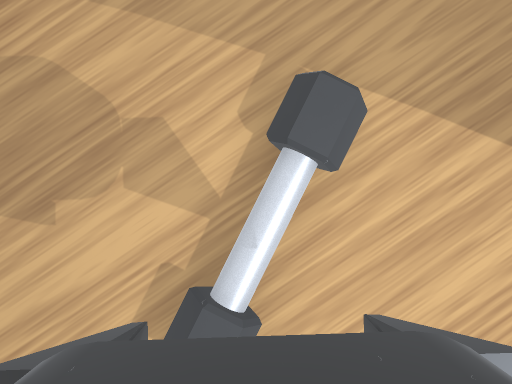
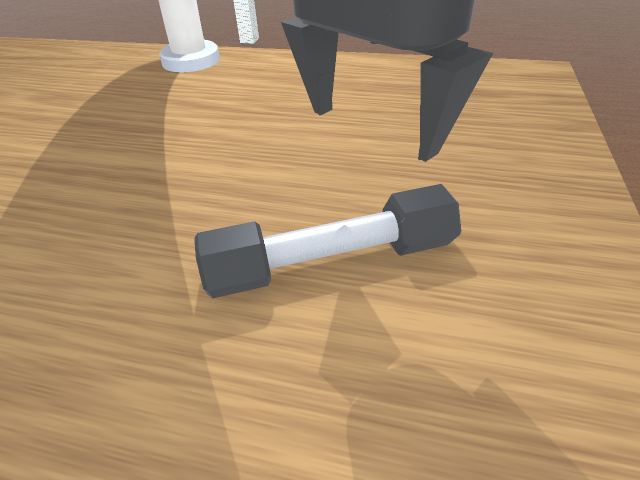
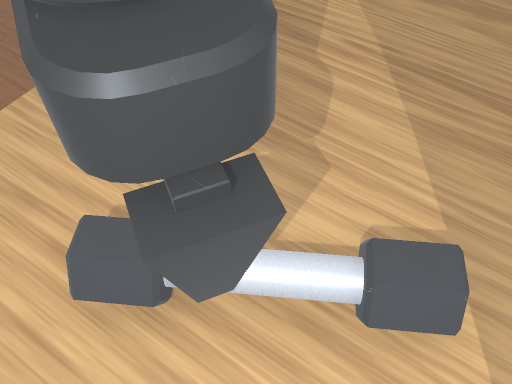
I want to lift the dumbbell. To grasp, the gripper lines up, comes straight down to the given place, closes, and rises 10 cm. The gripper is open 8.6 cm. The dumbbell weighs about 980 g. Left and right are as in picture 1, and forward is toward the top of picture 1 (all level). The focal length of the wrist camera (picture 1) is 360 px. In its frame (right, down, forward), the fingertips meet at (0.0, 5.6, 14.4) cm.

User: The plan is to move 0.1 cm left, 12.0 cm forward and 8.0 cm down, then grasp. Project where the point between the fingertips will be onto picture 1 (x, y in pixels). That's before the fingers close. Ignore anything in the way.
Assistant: (253, 91)

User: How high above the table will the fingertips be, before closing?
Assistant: 2.0 cm

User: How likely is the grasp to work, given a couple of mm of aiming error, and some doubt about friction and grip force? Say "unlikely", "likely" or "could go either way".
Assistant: unlikely

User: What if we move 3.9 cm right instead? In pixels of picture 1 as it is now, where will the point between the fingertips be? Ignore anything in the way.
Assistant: (353, 333)
